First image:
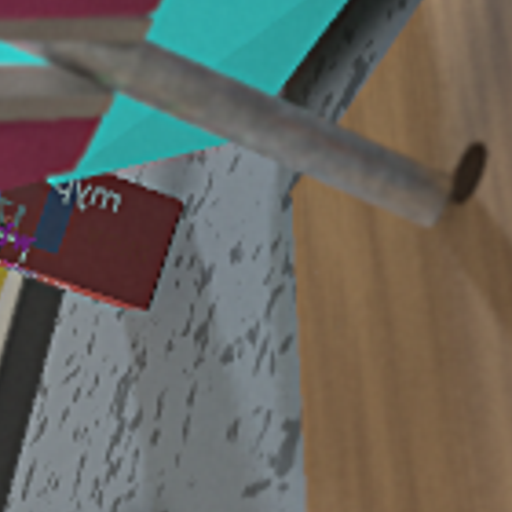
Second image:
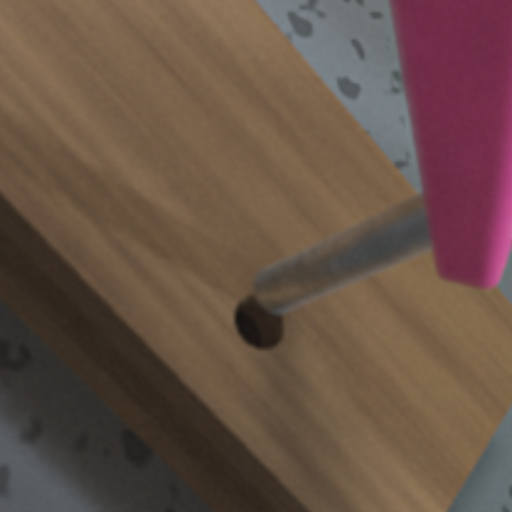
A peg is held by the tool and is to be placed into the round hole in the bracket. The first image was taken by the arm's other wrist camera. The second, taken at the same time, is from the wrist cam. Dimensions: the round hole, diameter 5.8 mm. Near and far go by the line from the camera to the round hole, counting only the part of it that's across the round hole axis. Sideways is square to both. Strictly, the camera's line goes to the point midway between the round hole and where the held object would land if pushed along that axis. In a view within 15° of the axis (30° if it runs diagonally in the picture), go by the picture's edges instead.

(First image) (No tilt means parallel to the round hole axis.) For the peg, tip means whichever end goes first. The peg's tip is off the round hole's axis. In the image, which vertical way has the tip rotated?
Down
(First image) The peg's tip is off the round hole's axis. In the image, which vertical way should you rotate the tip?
Up
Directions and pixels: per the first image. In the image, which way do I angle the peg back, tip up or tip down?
Tip up
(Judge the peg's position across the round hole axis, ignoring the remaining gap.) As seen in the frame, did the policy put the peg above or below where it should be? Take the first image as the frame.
Below
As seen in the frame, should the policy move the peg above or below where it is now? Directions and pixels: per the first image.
Above
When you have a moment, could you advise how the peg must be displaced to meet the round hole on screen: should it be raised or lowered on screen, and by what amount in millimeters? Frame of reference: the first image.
Raised, 3 mm
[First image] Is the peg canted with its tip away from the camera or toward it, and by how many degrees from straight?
Tip toward the camera, 5°
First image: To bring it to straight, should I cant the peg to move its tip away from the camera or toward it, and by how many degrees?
Tip away from the camera, 5°
